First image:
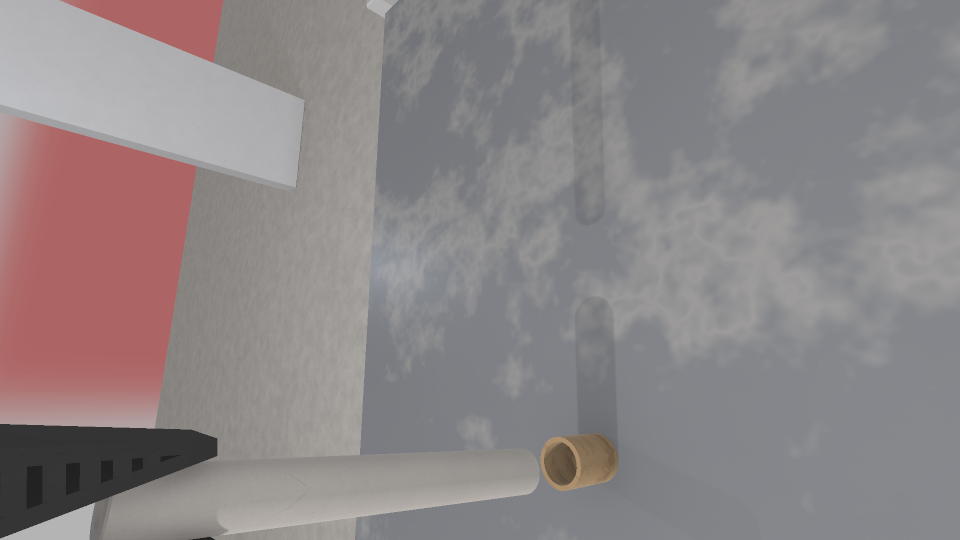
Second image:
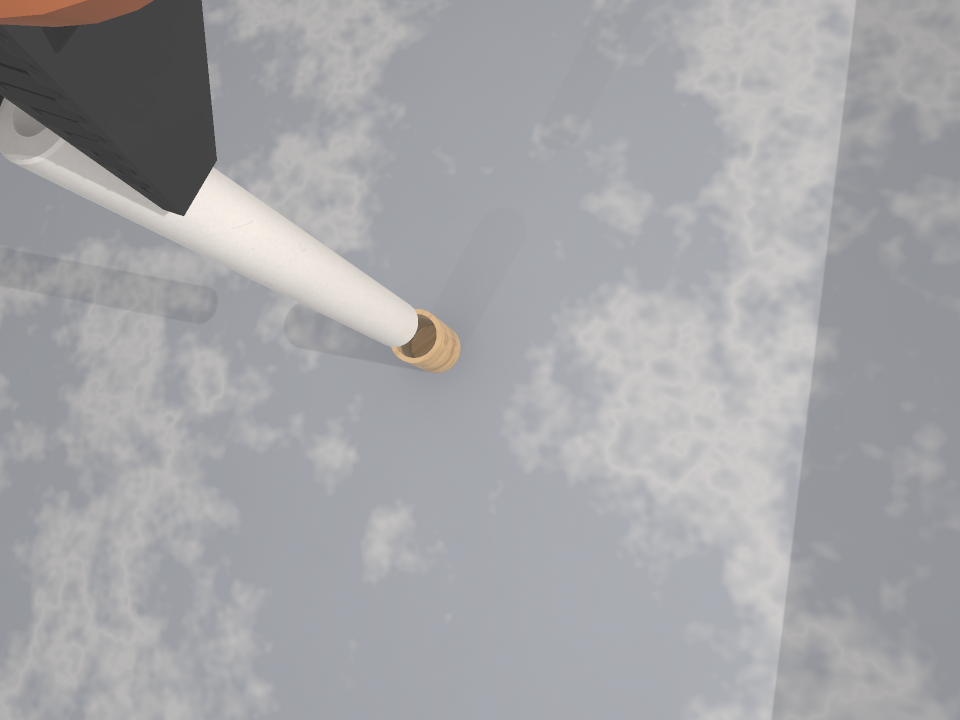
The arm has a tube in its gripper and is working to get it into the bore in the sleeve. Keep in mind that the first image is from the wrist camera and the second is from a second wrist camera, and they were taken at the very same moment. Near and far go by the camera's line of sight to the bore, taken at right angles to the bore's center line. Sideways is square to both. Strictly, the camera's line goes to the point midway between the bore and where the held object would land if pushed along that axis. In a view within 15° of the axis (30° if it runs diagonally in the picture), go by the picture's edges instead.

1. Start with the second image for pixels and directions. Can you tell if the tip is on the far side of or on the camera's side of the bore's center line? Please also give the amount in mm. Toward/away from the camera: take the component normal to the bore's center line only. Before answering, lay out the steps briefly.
The second image: tip at (396, 323), bore at (415, 335)
The first image: tip at (523, 471), bore at (559, 463)
Let g be the gap along the axis, d the offset away from the second image's camera, and s the offset downward in the second image
s ≈ -0.1 mm
In the second image it looks 7.4 mm out along the axis: 0.38 g + 0.93 d = 7.4
In the first image it looks 13.7 mm out along the axis: 0.63 g - 0.43 d + 0.65 s = 13.7
Solving: g = 21.3 mm, d = -0.8 mm
Final answer: 0.8 mm to the camera's side
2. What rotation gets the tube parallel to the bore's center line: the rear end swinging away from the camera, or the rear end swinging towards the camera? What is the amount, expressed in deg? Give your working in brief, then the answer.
Tip at (396, 323)
50 mm back along its center line: (317, 277)
If it were straight, that would be at (325, 281)
The difference has a component of 8.7 px away from the camera
At about 3.47 px/mm, that's 8.7 / 3.47 = 2.5 mm
Its rear end leans asin(2.5 / 50) = 3° that way, so its tip points towards the camera
Final answer: 3° towards
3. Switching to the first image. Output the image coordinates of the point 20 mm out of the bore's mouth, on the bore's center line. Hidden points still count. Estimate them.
(526, 468)
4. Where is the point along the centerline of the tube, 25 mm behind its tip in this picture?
(473, 475)
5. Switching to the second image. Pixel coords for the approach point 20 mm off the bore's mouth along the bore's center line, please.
(395, 323)
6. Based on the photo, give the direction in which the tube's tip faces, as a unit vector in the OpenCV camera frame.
[0.27, 0.18, 0.95]
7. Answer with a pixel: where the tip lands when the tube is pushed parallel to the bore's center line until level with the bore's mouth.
(417, 336)
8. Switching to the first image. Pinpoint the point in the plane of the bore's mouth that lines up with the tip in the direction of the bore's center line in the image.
(559, 465)
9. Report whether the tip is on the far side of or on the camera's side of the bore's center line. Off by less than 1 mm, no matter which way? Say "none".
none
